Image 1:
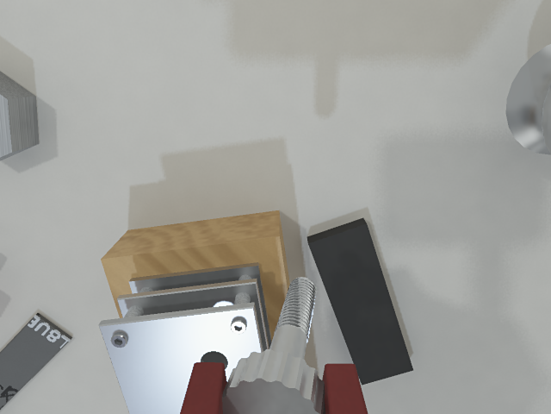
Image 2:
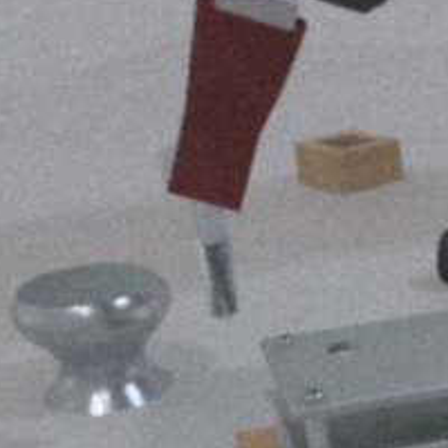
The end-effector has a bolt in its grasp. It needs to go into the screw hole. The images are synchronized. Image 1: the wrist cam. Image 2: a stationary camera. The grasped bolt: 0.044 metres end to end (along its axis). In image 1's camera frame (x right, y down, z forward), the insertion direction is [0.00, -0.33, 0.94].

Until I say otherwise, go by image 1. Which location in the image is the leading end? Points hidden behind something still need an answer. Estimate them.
(303, 288)

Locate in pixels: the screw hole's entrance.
(214, 362)

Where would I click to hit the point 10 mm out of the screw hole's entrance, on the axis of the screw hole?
(208, 387)

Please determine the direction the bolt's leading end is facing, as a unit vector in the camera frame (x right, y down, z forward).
[0.20, -0.34, 0.92]

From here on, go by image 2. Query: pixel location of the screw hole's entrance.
(343, 348)

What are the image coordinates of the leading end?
(224, 311)

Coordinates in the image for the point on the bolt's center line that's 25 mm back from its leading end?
(210, 224)

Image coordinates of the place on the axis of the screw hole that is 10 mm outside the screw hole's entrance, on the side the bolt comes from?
(339, 310)

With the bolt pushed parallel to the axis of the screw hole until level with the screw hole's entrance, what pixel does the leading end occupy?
(225, 323)

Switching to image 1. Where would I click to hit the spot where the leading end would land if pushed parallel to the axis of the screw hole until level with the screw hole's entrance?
(302, 282)

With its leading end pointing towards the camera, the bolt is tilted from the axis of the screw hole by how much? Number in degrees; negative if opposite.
2

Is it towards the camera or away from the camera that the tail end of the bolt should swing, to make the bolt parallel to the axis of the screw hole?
Towards

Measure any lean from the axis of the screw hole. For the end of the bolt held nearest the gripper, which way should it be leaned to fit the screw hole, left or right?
right

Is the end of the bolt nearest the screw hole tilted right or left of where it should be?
right

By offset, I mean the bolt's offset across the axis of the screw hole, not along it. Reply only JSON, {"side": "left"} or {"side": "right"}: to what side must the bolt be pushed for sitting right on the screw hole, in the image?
{"side": "left"}

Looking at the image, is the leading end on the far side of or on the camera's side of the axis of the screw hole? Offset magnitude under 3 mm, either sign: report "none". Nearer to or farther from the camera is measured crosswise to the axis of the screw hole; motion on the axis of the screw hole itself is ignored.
Camera's side

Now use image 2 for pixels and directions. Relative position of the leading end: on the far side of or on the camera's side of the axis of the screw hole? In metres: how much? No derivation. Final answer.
Far side, 0.027 m

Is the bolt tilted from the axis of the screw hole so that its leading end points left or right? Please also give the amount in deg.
Left, 1 degree
